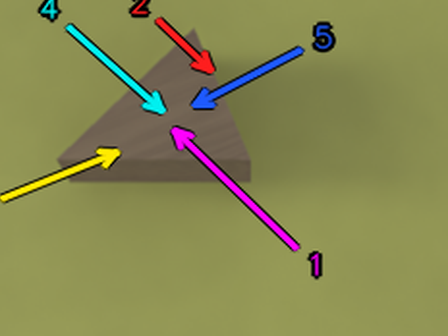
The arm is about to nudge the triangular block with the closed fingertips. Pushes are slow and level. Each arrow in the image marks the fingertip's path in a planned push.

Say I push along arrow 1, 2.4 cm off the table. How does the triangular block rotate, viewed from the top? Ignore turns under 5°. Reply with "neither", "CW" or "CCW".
CCW
